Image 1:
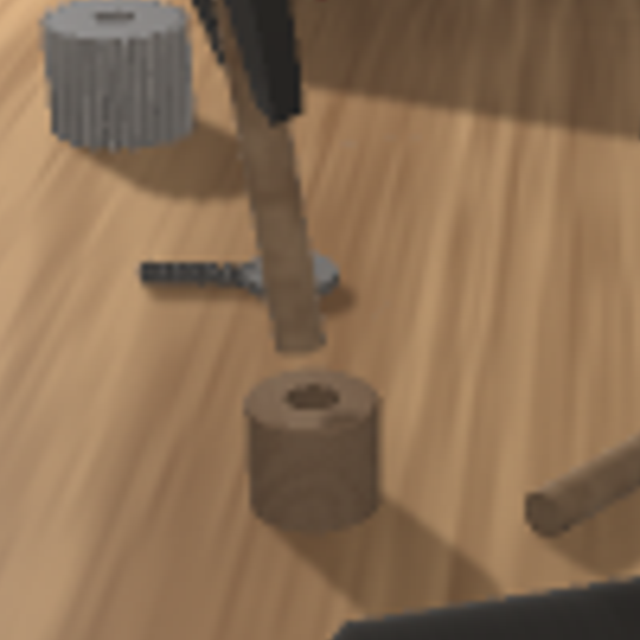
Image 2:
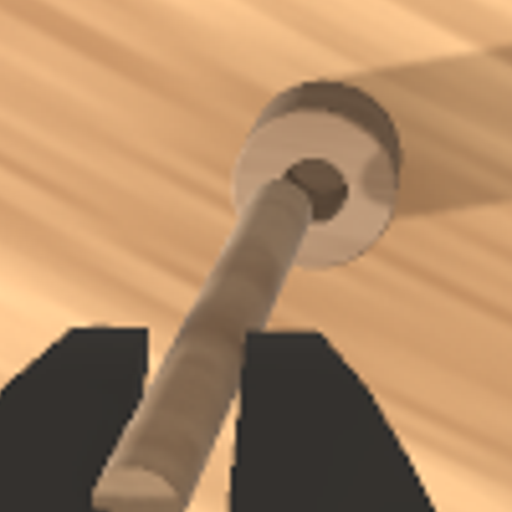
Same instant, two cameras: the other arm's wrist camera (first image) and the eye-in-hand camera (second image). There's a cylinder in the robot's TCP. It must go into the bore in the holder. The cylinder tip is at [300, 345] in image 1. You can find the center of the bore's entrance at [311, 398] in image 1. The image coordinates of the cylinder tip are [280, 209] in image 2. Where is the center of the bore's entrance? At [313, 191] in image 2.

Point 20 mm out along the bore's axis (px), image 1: [307, 254]
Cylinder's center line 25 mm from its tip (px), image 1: [268, 157]
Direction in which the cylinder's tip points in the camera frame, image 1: [0.12, 0.82, 0.56]
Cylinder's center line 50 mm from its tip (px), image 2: [161, 457]
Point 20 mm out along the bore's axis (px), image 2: [296, 248]
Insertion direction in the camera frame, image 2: [0.05, -0.07, 1.00]
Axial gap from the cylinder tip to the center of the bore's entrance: 6.3 mm
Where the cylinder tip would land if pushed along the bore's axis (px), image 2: [286, 192]
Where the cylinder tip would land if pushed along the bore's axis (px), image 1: [302, 388]

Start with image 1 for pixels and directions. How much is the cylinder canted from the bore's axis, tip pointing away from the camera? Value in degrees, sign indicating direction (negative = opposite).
-2.4

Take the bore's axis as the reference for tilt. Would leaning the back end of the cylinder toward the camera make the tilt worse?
No

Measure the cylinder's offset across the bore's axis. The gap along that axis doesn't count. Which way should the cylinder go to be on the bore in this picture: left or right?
right

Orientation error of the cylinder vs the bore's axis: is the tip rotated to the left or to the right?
Right

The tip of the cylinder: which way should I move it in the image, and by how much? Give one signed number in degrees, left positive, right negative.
7.2°
